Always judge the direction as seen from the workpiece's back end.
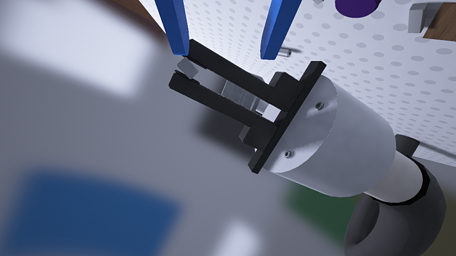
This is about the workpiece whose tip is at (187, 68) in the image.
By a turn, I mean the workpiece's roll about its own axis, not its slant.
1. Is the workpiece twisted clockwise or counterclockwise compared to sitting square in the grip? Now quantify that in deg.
19.3° counterclockwise
